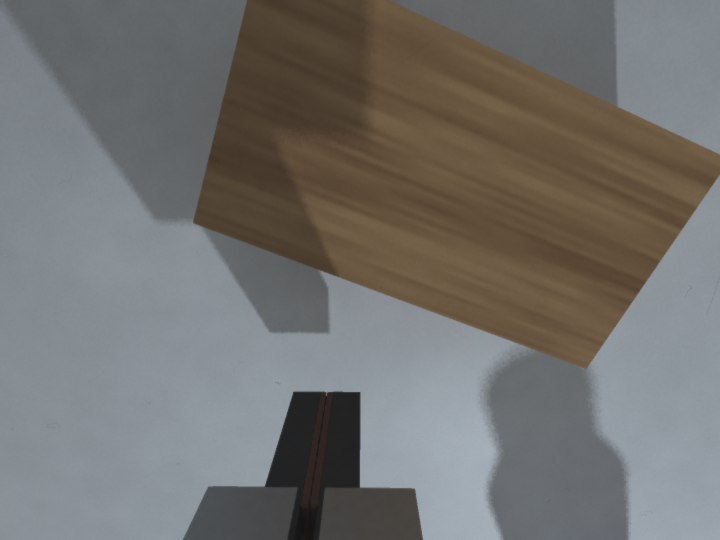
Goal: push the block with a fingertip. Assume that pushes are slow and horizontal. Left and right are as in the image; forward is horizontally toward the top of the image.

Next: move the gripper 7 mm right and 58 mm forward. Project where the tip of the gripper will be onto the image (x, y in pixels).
(351, 213)

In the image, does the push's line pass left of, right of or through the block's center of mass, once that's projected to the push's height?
Left of it

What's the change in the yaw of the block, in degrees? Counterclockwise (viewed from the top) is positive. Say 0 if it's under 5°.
-18
